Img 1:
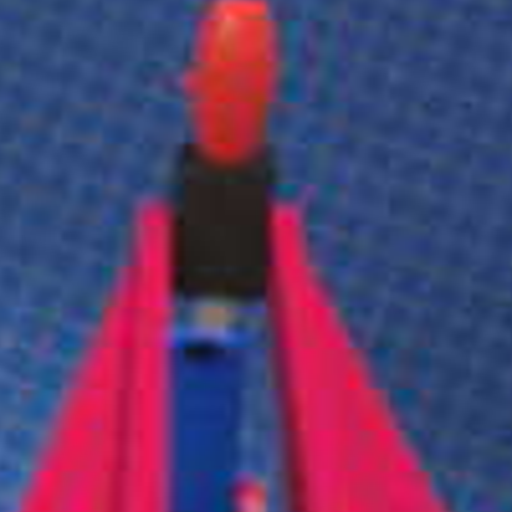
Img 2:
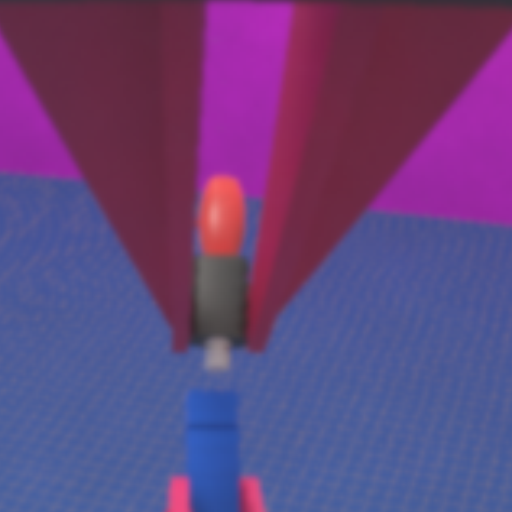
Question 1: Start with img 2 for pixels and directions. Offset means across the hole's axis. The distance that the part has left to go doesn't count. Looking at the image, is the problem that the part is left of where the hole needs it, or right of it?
It's right of it.
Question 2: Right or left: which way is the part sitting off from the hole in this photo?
right
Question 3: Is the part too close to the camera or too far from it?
Too close
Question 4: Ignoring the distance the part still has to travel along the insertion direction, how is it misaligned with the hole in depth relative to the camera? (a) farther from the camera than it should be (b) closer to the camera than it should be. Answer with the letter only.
b
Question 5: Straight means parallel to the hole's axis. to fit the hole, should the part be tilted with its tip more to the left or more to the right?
right
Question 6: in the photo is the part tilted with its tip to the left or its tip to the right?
left
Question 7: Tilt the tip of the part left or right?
Right
